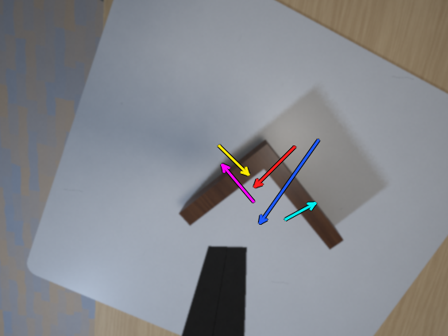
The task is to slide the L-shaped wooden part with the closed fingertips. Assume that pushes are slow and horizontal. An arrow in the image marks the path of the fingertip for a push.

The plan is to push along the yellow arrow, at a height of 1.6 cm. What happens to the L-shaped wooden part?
It slides along with almost no turn.
